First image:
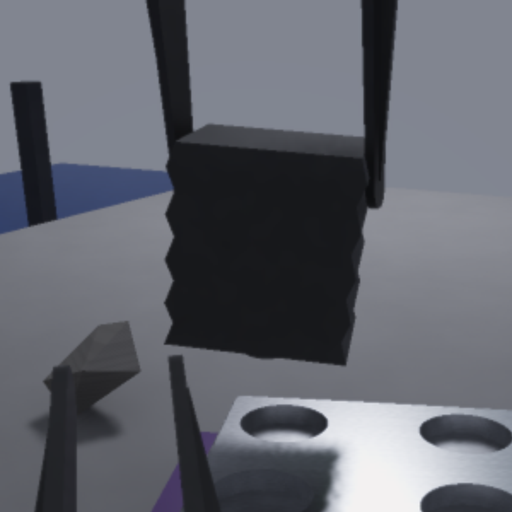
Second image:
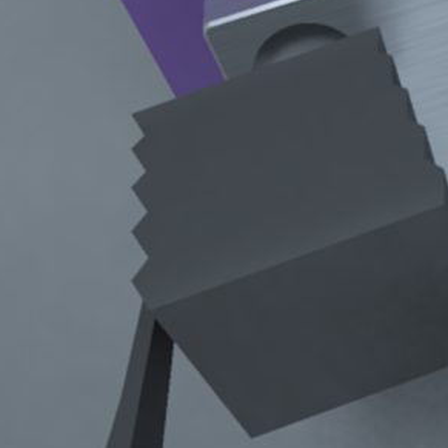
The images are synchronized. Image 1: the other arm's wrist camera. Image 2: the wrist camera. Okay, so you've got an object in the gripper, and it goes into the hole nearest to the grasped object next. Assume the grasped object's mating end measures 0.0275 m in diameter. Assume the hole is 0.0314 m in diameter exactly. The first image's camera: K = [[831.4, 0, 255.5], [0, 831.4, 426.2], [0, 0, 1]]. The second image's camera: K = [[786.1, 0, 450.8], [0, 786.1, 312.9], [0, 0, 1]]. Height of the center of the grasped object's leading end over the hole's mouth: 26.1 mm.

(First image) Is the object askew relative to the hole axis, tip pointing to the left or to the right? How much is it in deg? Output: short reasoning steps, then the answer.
Tip at (264, 350)
50 mm back along its center line: (274, 202)
If it were straight, that would be at (262, 201)
The difference has a component of 11.9 px to the right
At about 3.17 px/mm, that's 11.9 / 3.17 = 3.8 mm
Its back end leans asin(3.8 / 50) = 4° that way, so its tip points to the left
Answer: left, 4°
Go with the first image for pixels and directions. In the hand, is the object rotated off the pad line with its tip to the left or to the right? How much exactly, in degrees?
left, 8°
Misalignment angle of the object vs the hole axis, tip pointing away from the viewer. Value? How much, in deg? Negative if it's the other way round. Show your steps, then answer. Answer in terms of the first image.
If it were straight, the object would be seen about 70° from end-on
It's seen about 68° from end-on
Its back end leans 70 - 68 = 2° toward the viewer, so its tip points away from the viewer
Answer: +2
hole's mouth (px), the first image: (284, 422)
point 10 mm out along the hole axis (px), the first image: (284, 396)
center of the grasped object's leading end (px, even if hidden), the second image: (289, 135)
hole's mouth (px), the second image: (310, 77)
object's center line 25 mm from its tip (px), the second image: (304, 195)
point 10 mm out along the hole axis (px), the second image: (313, 97)
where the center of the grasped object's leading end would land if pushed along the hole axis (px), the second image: (284, 81)
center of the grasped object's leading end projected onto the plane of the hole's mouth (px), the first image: (264, 419)
